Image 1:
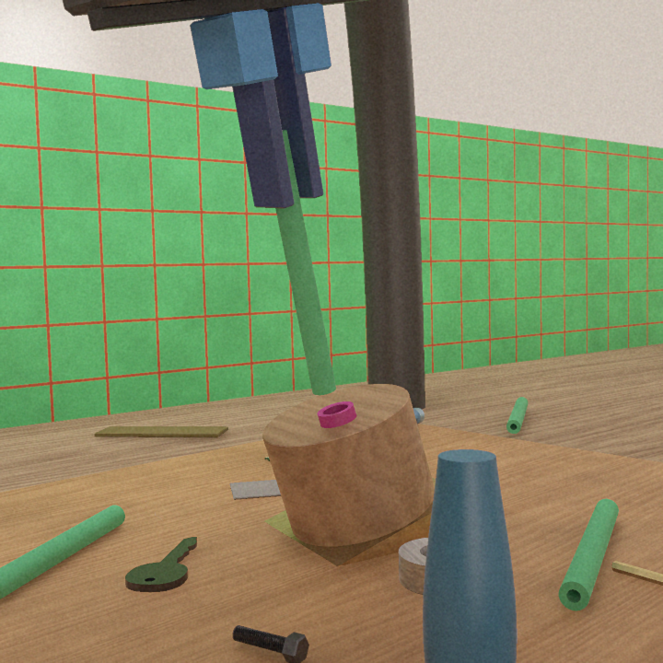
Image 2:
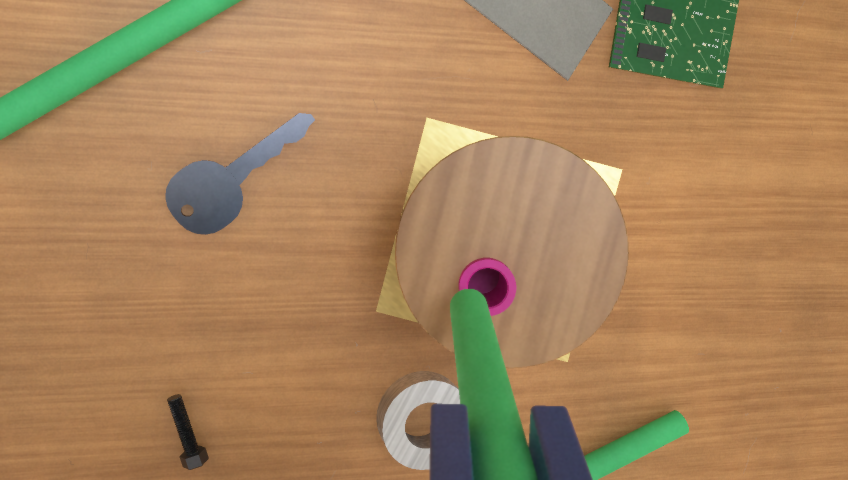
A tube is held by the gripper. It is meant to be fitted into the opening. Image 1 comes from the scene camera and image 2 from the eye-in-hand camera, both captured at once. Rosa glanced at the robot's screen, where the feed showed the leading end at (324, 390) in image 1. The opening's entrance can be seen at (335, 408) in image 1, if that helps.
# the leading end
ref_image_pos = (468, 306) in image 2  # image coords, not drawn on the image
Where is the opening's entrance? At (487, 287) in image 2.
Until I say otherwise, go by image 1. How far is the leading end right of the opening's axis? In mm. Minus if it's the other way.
-2.2

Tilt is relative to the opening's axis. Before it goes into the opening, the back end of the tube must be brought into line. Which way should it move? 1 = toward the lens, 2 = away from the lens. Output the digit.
2

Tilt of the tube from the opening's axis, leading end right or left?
Left

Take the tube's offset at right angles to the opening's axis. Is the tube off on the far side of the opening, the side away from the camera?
No

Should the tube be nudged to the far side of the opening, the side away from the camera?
Yes
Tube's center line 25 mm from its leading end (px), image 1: (313, 335)
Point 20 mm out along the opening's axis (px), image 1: (322, 366)
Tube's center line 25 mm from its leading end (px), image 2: (474, 336)
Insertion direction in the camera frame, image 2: [0.01, -0.07, 1.00]
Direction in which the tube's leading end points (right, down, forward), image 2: [0.00, -0.20, 0.98]
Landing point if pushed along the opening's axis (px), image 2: (466, 300)
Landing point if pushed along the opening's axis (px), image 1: (331, 414)

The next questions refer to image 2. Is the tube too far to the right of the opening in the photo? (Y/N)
N

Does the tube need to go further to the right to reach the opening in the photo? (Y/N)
Y
